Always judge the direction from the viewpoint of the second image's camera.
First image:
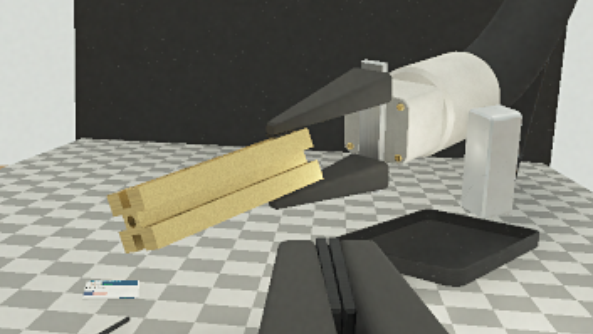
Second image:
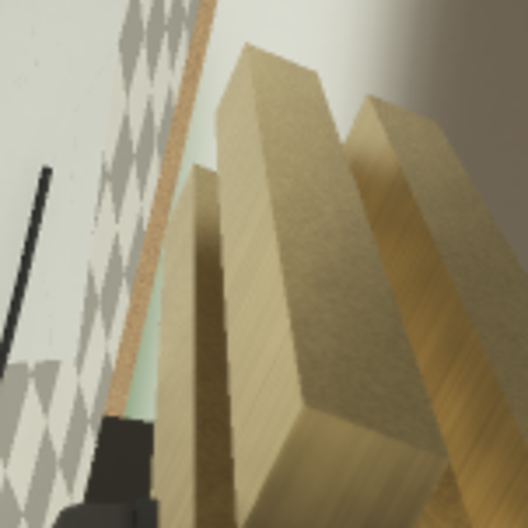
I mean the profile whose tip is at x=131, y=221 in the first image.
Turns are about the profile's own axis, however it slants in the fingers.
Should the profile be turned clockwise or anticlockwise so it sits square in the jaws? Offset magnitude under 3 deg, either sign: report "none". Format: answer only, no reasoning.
anticlockwise
